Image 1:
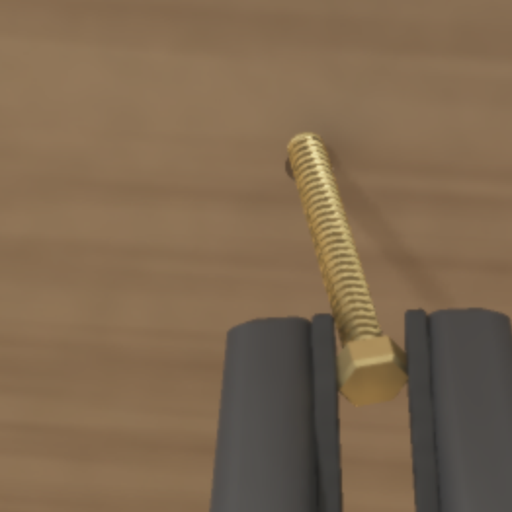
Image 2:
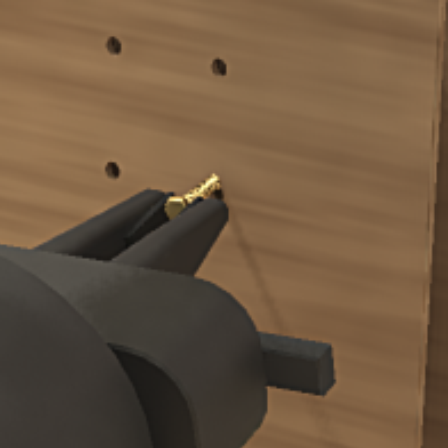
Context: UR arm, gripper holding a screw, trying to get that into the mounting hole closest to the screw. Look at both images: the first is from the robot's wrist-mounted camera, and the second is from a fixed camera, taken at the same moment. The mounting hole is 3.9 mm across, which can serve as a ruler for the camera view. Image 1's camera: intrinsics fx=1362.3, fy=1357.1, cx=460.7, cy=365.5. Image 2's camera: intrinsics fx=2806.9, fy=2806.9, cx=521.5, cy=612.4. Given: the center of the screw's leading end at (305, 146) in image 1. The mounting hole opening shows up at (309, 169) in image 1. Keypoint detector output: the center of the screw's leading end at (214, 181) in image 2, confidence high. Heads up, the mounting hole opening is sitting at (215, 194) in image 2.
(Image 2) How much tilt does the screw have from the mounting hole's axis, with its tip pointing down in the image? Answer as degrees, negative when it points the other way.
-7

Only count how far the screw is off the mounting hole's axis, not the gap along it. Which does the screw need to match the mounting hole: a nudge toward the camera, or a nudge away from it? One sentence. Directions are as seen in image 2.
It needs a nudge away from the camera.

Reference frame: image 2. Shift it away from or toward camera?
Away

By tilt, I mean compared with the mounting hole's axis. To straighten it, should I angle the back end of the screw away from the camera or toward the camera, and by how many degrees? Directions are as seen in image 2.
Away from the camera, 17 degrees

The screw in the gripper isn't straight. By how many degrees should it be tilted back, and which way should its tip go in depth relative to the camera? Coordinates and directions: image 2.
17°, tip toward the camera
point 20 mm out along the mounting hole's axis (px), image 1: (267, 356)
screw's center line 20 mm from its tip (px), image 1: (359, 330)
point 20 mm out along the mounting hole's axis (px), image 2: (156, 213)
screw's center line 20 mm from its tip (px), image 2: (183, 204)
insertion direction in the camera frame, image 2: [0.51, -0.30, 0.80]
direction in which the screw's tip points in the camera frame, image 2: [0.21, -0.37, 0.91]
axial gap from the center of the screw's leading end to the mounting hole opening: 1 mm
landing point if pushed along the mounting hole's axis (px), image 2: (216, 181)
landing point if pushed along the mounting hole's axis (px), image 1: (306, 141)

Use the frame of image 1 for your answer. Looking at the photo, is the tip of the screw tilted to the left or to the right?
To the left.

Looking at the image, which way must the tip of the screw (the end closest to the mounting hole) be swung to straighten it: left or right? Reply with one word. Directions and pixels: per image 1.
right
